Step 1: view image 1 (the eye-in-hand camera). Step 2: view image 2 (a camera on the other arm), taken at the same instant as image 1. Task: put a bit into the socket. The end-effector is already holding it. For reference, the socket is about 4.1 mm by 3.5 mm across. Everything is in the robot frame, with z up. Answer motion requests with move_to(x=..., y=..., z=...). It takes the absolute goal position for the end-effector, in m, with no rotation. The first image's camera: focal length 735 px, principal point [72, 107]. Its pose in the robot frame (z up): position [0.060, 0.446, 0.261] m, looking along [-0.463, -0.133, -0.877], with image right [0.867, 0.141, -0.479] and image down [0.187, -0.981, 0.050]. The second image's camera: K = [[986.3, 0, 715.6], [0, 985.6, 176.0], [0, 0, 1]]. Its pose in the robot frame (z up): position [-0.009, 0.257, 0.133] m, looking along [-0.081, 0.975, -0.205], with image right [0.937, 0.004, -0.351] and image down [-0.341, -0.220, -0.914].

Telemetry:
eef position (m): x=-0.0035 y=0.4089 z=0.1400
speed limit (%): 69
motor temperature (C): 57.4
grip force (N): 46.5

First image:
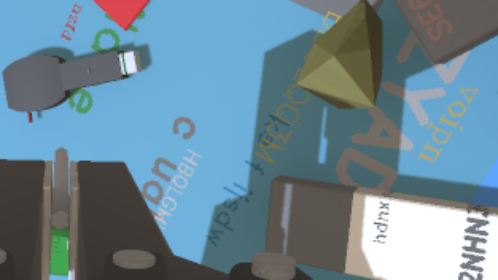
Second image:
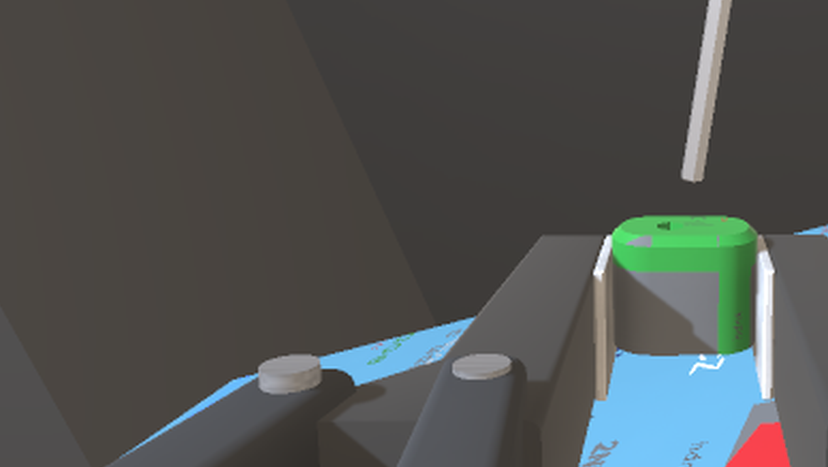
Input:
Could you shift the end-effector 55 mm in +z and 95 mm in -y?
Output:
move_to(x=-0.0035, y=0.3139, z=0.1950)

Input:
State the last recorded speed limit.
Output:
69%

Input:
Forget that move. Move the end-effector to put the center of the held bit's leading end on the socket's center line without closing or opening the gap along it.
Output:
move_to(x=-0.0055, y=0.3826, z=0.1408)
